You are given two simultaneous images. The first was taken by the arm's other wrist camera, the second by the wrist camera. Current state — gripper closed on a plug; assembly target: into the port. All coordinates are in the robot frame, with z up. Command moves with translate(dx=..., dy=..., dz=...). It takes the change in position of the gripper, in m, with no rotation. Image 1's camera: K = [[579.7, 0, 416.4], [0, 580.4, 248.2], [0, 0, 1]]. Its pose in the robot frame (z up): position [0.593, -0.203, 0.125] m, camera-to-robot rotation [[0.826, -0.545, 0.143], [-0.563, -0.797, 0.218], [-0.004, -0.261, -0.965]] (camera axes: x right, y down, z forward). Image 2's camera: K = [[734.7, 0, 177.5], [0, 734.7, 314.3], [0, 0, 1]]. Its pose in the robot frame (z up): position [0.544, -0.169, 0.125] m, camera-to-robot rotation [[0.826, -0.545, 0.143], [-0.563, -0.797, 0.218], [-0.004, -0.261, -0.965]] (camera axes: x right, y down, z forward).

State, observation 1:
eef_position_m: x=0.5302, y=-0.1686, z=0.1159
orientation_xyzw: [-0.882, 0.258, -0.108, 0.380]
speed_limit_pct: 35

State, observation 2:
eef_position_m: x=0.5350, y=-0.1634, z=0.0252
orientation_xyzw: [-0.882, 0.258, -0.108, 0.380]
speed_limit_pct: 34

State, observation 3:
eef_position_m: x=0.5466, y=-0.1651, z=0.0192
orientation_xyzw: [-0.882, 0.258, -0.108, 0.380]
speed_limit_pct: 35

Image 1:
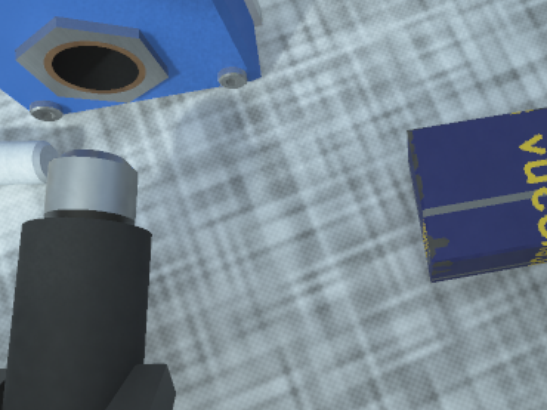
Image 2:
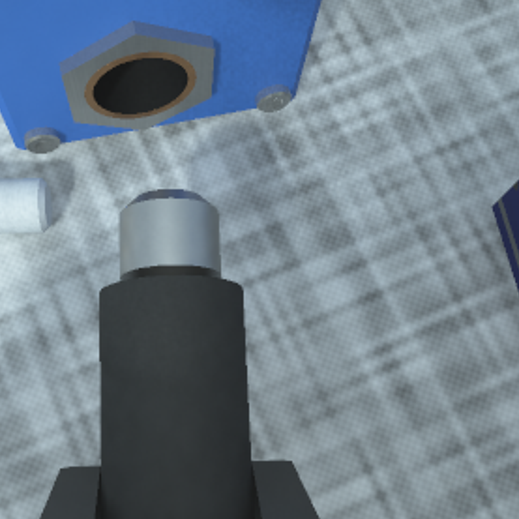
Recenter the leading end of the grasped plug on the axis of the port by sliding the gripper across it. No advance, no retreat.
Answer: translate(dx=-0.0003, dy=0.0001, dz=-0.0031)

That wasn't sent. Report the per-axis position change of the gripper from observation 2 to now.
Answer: x=0.0116, y=-0.0017, z=-0.0060
